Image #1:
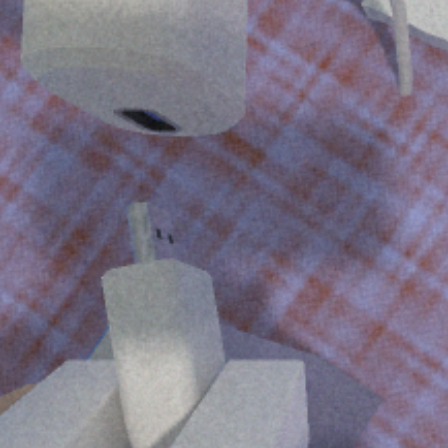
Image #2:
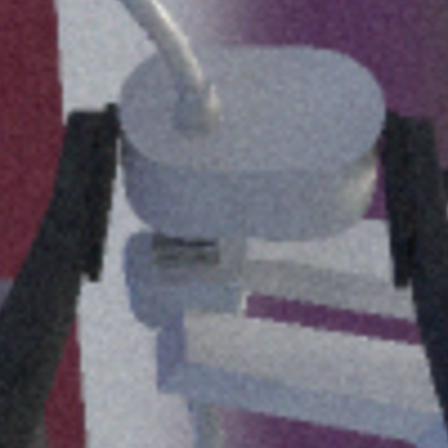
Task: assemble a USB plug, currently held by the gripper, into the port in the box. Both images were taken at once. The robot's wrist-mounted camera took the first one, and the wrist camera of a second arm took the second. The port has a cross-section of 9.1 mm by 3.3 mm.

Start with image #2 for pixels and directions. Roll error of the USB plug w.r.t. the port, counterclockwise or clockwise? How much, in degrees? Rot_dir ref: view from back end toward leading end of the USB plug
3 degrees clockwise
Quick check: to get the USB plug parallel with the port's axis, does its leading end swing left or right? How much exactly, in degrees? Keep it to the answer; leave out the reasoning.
1 degree right
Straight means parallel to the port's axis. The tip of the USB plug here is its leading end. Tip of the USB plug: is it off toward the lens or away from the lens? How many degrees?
Toward the lens, 12°
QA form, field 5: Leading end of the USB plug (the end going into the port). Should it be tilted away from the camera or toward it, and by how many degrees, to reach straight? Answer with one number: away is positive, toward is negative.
12°
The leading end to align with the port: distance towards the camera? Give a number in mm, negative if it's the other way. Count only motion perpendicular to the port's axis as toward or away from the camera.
0
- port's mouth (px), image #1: (149, 120)
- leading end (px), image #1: (148, 208)
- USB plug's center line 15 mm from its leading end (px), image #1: (171, 347)
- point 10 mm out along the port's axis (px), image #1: (146, 214)
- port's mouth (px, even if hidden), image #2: (196, 197)
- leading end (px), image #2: (184, 240)
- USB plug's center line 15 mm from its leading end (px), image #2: (187, 277)
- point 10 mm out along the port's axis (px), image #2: (197, 241)
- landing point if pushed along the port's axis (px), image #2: (184, 200)
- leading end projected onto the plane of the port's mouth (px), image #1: (151, 124)
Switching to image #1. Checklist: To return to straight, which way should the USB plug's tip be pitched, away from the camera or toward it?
The tip should be pitched 5° toward the camera.
